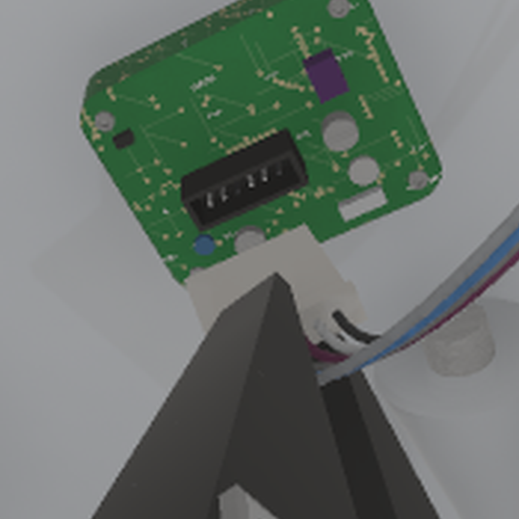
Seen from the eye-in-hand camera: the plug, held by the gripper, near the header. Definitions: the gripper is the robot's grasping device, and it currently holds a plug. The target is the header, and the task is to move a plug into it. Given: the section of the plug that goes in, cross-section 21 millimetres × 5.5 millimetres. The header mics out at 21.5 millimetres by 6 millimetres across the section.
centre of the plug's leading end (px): [249, 264]
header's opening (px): [244, 192]
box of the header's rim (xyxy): [188, 157, 301, 226]
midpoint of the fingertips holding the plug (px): [283, 320]
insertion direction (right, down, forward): [0.00, -0.51, 0.86]
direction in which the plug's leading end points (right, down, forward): [-0.18, -0.42, 0.89]
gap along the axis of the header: 40.4 mm
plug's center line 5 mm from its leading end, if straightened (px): [251, 281]
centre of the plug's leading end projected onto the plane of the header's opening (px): [239, 152]
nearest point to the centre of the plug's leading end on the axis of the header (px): [256, 309]
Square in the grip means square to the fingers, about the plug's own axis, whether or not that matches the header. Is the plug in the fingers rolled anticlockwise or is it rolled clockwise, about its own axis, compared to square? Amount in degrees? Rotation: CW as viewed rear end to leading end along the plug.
clockwise, 20°
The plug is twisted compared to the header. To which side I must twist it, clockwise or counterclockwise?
Counterclockwise
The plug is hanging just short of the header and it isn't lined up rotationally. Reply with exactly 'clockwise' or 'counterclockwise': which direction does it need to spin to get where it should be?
counterclockwise
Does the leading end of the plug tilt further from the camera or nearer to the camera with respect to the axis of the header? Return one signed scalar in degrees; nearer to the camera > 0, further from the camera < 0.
-4
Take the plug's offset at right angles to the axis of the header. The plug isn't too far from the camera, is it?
No, it isn't.
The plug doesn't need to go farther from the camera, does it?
Yes, it does.
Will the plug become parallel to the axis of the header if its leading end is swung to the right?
yes
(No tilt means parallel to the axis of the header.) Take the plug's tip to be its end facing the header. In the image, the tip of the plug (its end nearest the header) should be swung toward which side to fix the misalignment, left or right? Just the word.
right
